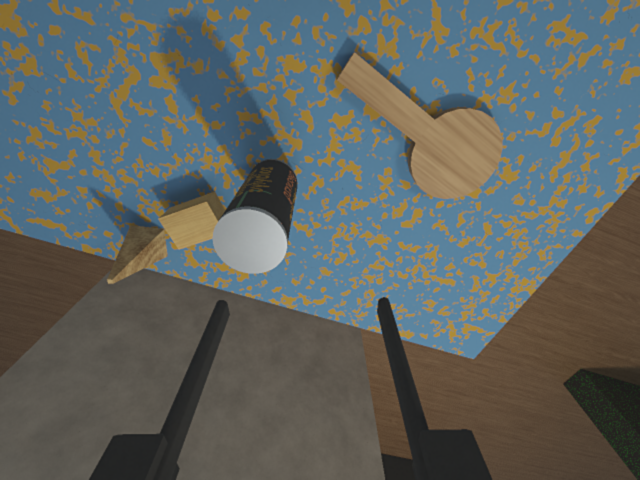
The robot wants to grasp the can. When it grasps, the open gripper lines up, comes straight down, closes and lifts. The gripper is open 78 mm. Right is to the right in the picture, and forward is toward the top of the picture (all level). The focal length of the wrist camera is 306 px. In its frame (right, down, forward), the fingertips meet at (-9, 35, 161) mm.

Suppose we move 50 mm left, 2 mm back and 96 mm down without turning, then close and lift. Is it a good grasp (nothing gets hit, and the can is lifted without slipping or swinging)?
Yes.
